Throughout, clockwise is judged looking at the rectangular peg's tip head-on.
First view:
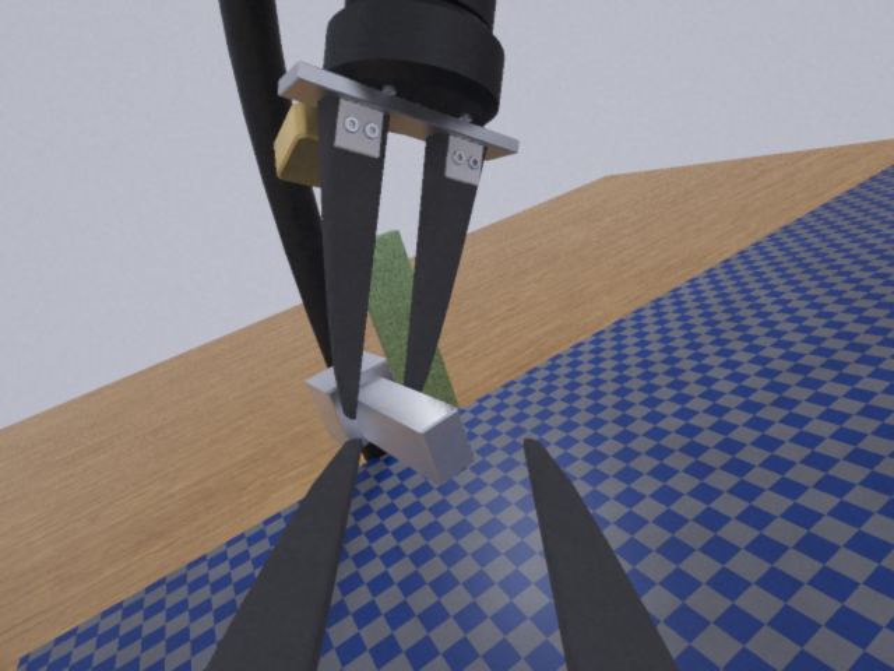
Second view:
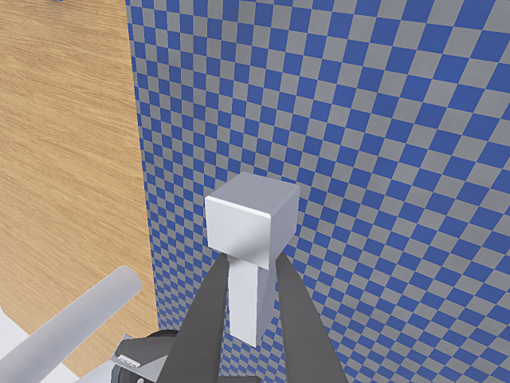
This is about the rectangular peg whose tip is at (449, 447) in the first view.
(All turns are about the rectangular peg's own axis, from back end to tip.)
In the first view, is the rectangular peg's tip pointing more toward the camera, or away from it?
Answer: toward
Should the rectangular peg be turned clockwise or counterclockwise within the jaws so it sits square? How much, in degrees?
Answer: 29 degrees clockwise
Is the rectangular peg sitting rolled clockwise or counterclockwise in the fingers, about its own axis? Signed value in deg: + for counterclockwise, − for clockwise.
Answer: 29
